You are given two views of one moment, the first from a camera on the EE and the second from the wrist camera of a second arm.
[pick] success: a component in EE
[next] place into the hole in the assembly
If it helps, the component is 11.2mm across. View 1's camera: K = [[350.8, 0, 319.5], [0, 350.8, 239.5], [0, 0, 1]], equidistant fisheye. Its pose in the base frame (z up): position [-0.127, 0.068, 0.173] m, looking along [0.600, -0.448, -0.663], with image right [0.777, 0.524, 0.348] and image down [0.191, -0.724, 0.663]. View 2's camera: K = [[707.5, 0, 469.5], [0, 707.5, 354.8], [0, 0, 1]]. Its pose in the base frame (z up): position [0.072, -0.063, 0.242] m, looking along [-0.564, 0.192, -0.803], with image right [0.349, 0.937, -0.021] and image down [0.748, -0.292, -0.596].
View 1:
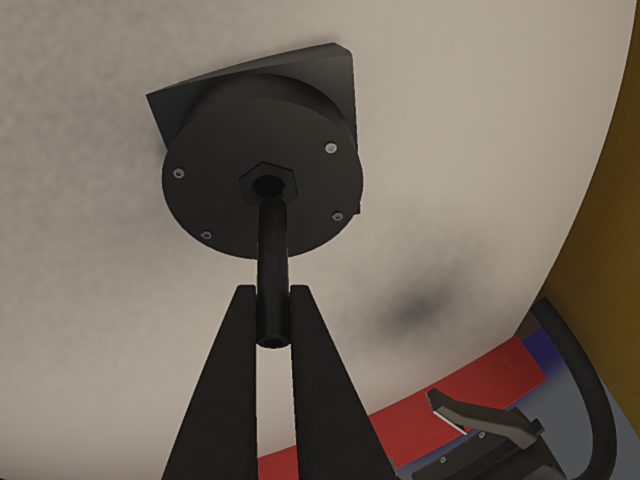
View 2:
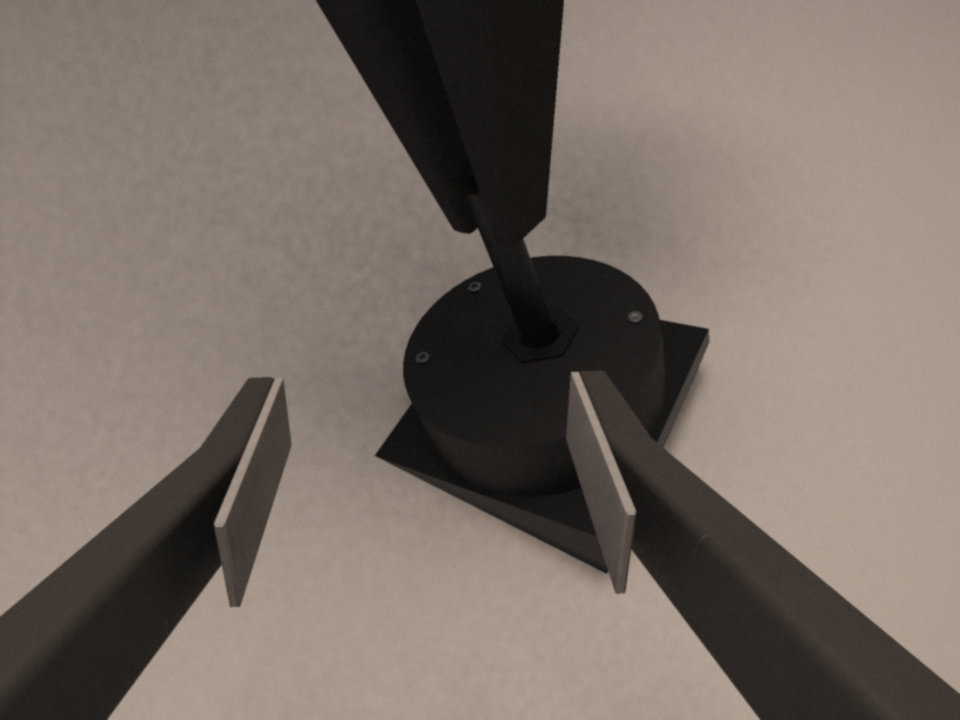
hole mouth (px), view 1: (268, 189)
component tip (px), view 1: (272, 206)
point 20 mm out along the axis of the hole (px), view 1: (267, 221)
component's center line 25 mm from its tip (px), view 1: (272, 256)
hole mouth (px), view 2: (539, 332)
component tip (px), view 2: (534, 322)
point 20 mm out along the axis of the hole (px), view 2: (527, 288)
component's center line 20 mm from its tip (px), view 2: (518, 280)
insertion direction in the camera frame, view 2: [0.25, 0.68, 0.69]
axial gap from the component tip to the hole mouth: 8 mm
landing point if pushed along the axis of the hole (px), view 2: (538, 339)
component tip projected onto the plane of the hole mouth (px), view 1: (273, 194)
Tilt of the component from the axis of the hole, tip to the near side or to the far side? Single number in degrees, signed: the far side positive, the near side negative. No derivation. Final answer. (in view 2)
+4
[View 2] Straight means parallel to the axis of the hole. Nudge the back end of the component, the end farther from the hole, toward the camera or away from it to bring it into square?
Away from it
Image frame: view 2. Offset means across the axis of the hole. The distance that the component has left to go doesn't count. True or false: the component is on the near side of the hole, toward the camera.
True
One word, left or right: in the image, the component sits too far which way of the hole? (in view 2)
left
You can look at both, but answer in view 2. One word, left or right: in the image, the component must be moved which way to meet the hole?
right
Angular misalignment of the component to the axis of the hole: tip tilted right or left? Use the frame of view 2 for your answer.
right
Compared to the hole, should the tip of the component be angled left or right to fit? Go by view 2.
Left.
